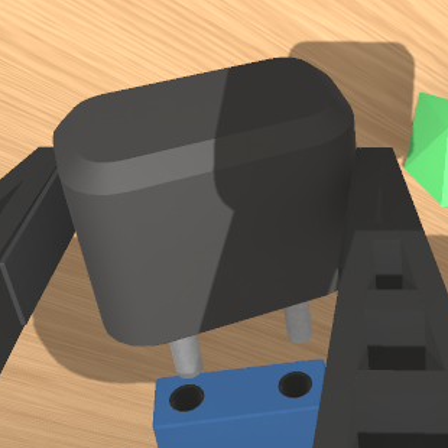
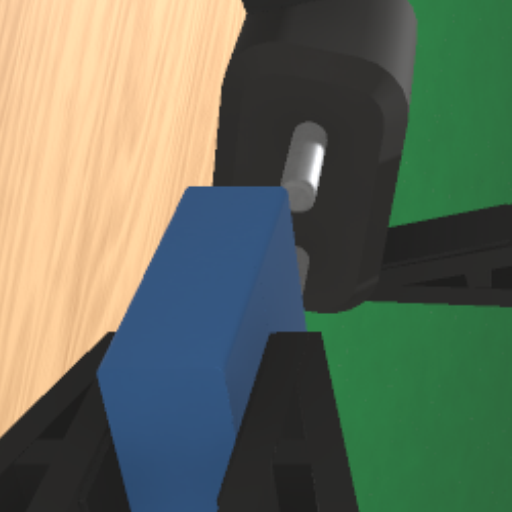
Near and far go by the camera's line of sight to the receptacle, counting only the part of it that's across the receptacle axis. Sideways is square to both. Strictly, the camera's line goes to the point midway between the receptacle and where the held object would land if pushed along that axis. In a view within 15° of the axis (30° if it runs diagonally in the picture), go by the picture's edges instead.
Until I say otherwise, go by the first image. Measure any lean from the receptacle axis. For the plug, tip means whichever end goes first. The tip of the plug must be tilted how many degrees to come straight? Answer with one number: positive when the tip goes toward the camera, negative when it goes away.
-2.6°
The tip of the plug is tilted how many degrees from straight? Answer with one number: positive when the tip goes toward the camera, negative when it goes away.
+2.6°
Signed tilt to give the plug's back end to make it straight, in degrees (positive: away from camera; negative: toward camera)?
-2.6°
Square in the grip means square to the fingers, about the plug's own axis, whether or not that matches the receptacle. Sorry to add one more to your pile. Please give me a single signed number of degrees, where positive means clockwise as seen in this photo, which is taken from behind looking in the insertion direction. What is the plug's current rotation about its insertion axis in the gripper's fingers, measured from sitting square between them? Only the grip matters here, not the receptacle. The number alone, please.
-25.0
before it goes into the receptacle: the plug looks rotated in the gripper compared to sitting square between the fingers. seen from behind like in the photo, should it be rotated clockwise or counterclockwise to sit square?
clockwise
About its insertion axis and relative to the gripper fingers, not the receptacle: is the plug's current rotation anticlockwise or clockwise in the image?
anticlockwise
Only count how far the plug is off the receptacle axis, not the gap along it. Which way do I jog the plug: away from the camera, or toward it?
away
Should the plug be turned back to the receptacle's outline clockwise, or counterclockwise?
clockwise
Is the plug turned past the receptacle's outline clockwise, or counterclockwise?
counterclockwise
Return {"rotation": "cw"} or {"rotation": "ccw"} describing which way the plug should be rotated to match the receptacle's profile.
{"rotation": "cw"}
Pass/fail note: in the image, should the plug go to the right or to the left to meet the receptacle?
To the left
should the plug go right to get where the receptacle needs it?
no
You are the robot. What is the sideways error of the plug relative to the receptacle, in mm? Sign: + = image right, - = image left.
+1.8 mm
